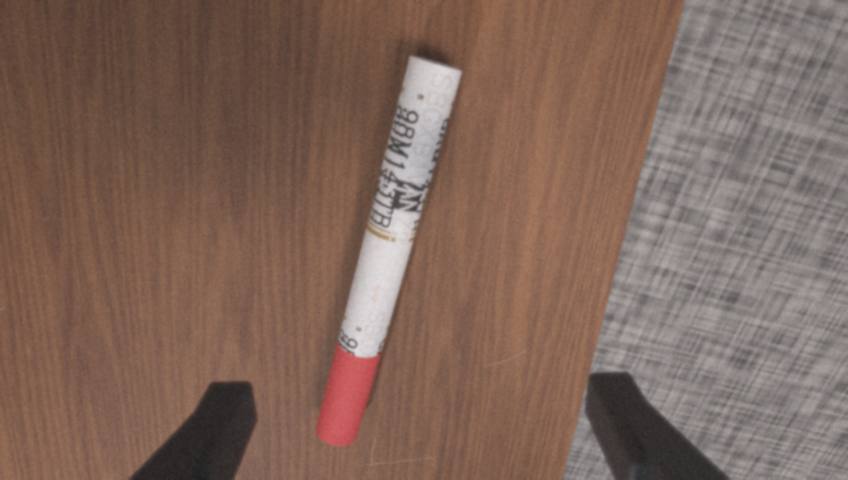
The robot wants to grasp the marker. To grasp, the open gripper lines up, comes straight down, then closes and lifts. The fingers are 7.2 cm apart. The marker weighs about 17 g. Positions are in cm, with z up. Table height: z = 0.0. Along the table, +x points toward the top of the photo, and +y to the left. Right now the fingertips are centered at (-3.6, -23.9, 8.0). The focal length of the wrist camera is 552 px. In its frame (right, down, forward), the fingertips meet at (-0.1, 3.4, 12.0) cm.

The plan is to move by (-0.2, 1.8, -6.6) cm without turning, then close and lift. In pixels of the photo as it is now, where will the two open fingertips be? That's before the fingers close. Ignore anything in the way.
(253, 281) and (471, 276)

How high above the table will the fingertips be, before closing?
1.5 cm

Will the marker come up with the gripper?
No.

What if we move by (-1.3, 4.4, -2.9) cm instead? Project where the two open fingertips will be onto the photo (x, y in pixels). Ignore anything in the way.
(127, 376) and (391, 370)

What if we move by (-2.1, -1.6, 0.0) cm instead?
(335, 474) and (645, 466)
